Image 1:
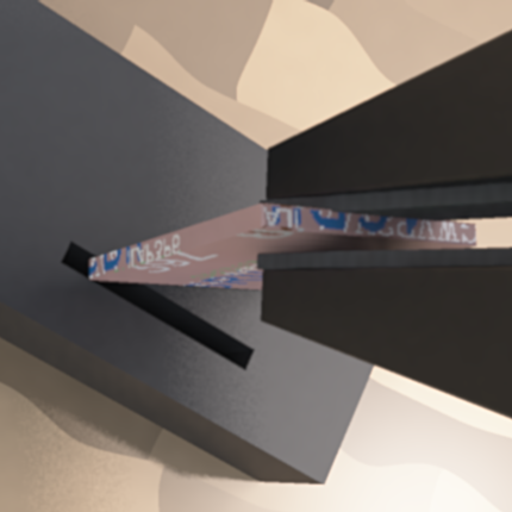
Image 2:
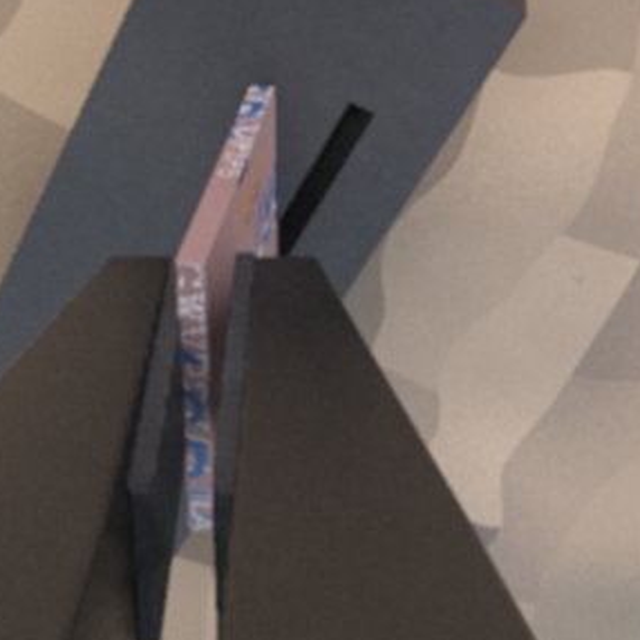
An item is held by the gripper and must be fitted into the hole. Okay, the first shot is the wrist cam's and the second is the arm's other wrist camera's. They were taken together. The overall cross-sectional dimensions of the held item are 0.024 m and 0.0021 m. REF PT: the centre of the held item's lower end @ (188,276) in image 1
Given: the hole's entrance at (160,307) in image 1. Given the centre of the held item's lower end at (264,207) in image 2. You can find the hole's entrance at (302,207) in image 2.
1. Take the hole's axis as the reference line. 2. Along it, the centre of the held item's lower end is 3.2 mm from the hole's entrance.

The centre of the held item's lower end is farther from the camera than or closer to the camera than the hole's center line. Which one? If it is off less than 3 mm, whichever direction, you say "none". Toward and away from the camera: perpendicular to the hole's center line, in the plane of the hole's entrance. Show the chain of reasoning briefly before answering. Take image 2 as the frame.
Image 2: leading end at (264,207), hole at (302,207)
Image 1: leading end at (188,276), hole at (160,307)
Let g be the gap along the axis, d the offset away from image 2's camera, and s the offset to the right in image 2
s ≈ -3.4 mm
In image 2 it looks 0.6 mm out along the axis: 0.55 g + 0.84 d + 0.02 s = 0.6
In image 1 it looks 3.6 mm out along the axis: 0.43 g - 0.83 d - 0.35 s = 3.6
Solving: g = 3.2 mm, d = -1.3 mm
So: none
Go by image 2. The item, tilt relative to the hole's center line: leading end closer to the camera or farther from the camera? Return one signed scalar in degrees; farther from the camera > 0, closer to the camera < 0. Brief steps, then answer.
If it were straight, the item would be seen about 33° from end-on
It's seen about 29° from end-on
Its tail end leans 33 - 29 = 4° closer to the camera, so its leading end points farther from the camera
So: 4
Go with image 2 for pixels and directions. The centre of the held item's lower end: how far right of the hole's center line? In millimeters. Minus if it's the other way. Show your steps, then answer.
Leading end at (264,207), hole at (302,207)
Gap along the axis ≈ 3.2 mm
Pushed straight in, it lands at (268,189)
Its miss has a component of 36.5 px left
Scale that way ≈ 10.63 px/mm
Offset = 36.5 / 10.63 = 3.4 mm
So: -3.4
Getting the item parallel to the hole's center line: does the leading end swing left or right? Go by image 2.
Left
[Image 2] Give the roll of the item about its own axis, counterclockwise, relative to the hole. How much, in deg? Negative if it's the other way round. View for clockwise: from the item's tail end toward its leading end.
27
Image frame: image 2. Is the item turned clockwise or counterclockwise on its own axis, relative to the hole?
Counterclockwise
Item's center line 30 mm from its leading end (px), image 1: (361,228)
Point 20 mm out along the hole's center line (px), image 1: (246,289)
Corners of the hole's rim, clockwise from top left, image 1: (71,240), (254,349), (245,370), (60,262)
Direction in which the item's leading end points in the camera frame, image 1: [-0.50, 0.10, 0.86]
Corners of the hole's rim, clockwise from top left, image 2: (349,100), (375,113), (259,304), (235,293)
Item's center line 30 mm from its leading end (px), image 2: (201,389)
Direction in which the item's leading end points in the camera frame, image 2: [0.13, -0.50, 0.86]
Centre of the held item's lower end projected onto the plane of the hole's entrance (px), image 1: (175,279)
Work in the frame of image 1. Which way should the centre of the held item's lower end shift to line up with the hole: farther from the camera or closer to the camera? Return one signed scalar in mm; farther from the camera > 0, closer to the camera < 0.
-2.6
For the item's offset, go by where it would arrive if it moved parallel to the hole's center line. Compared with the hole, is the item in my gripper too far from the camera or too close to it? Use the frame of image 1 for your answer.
It's too far from the camera.
